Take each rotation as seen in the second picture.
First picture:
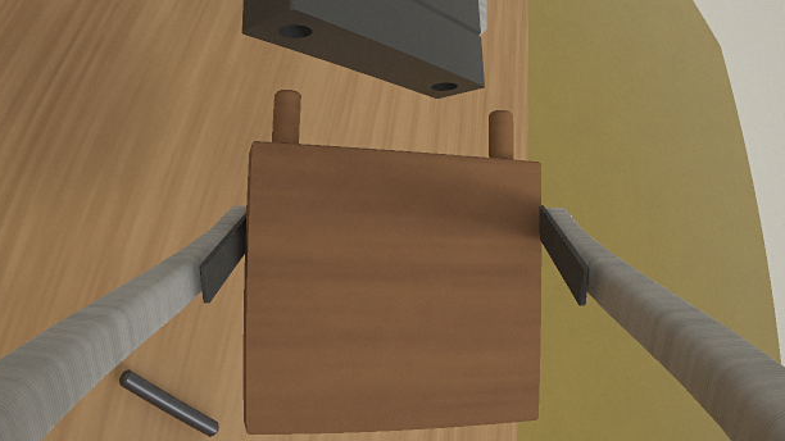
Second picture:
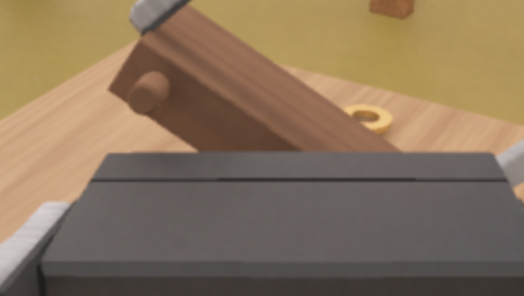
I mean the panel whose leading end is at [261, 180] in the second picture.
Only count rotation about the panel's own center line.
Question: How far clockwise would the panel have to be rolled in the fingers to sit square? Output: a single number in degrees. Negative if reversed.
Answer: 17

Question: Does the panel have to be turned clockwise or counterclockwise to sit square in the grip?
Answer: clockwise

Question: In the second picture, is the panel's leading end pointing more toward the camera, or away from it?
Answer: toward
